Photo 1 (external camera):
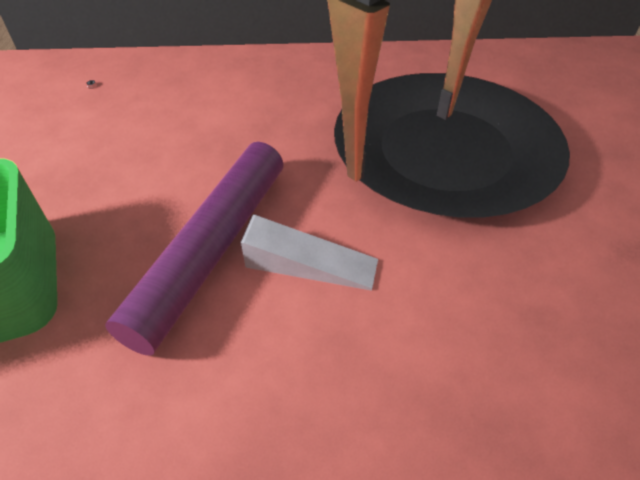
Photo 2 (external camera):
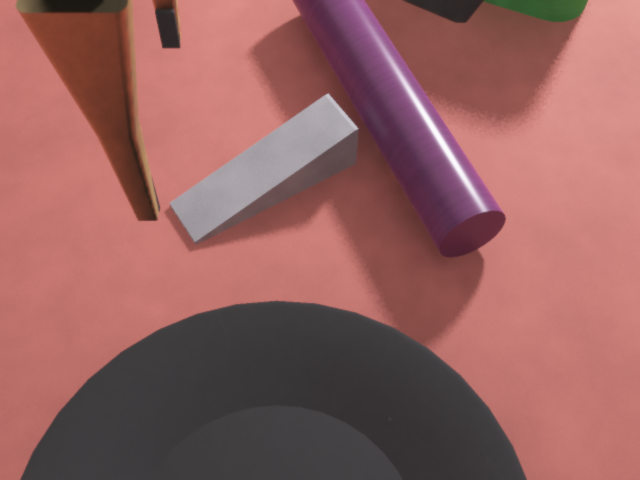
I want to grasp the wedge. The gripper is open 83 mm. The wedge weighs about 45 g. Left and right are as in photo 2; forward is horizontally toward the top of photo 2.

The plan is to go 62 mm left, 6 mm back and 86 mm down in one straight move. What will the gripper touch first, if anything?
Nothing
